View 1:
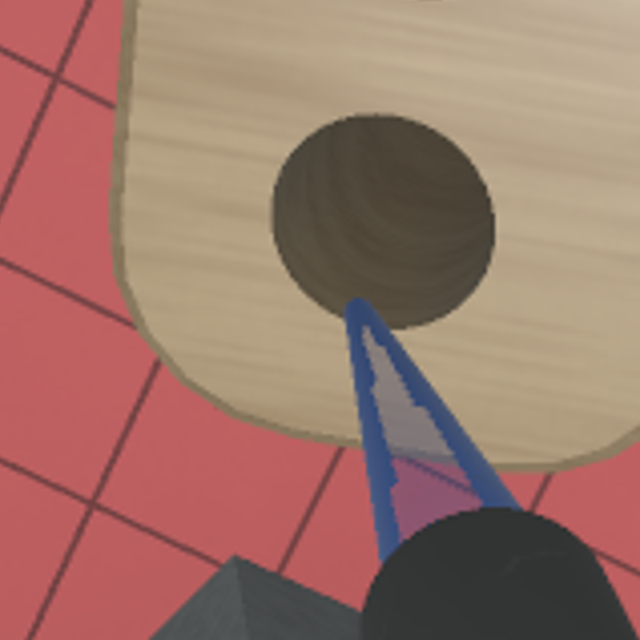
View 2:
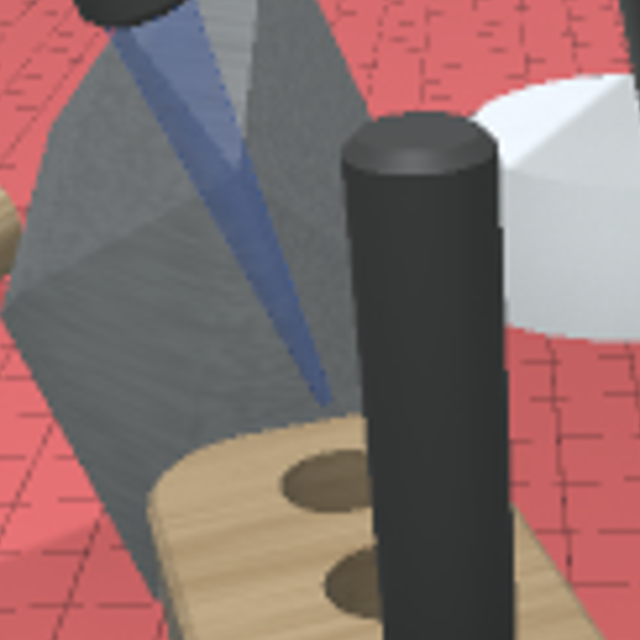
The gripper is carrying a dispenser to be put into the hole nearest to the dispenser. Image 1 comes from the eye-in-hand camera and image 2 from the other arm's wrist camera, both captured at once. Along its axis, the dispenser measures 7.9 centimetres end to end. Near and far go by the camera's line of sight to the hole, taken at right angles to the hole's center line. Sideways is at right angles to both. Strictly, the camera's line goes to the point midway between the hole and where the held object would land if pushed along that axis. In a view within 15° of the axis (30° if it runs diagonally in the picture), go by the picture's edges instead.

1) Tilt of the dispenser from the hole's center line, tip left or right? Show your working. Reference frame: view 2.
Tip at (325, 401)
30 mm back along its center line: (186, 92)
If it were straight, that would be at (291, 55)
The difference has a component of 107.1 px left
At about 13.31 px/mm, that's 107.1 / 13.31 = 8.0 mm
Its rear end leans asin(8.0 / 30) = 15° that way, so its tip points right
Answer: right

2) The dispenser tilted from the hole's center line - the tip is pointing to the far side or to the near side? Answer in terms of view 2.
far side

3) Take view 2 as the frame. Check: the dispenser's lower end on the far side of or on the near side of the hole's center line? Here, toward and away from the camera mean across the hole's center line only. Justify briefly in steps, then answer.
View 2: tip at (325, 401), hole at (341, 480)
View 1: tip at (358, 312), hole at (383, 223)
Let g be the gap along the axis, d the offset away from view 2's camera, and s the offset to the right in view 2
s ≈ -0.7 mm
In view 2 it looks 6.9 mm out along the axis: 0.86 g + 0.5 d = 6.9
In view 1 it looks 4.1 mm out along the axis: 0.34 g + 0.92 d + 0.17 s = 4.1
Solving: g = 6.8 mm, d = 2.1 mm
Answer: far side
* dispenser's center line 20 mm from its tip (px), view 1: (419, 458)
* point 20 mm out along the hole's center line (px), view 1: (303, 363)
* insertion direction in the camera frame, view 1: [0.00, -0.42, 0.91]
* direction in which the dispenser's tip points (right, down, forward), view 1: [-0.29, -0.39, 0.87]
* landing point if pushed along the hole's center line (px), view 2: (332, 469)
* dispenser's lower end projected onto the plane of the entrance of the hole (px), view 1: (383, 267)

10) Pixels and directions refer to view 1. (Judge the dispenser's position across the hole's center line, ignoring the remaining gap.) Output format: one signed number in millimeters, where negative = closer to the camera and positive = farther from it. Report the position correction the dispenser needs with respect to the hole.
-2.0

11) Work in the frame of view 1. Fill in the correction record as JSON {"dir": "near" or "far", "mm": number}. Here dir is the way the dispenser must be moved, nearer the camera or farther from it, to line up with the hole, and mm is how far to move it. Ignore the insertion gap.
{"dir": "near", "mm": 2.0}
